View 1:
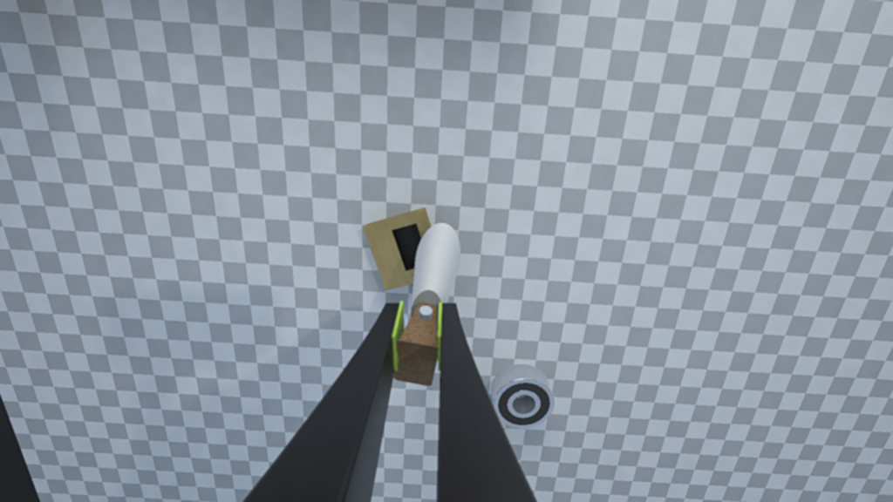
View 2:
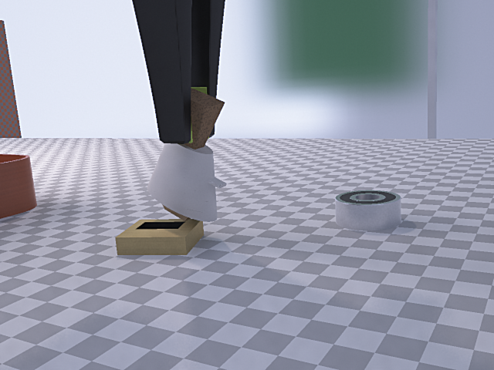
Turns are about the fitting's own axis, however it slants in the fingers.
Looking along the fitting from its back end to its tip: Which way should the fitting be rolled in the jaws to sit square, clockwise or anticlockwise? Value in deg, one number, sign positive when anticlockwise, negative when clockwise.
8
